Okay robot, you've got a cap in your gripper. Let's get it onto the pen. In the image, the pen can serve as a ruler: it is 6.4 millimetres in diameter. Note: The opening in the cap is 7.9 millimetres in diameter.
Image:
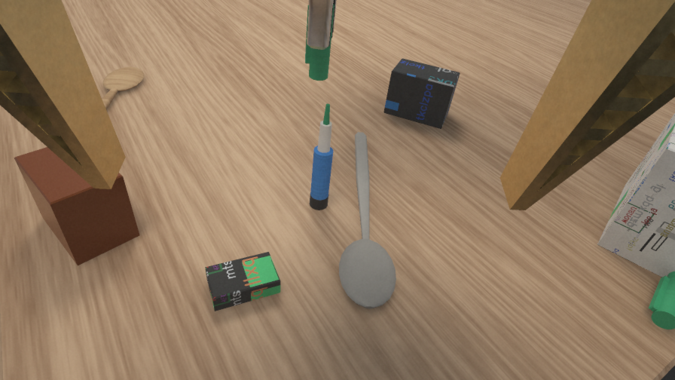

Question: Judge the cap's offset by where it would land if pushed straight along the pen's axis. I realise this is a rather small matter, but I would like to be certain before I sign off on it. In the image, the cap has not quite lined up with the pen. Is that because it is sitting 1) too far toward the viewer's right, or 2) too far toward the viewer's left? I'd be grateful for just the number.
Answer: 2
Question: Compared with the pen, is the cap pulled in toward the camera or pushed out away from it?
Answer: Pushed out
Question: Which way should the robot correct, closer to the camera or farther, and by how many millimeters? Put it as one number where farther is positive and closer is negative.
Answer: -24.1 mm
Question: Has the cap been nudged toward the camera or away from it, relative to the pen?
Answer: Away from it
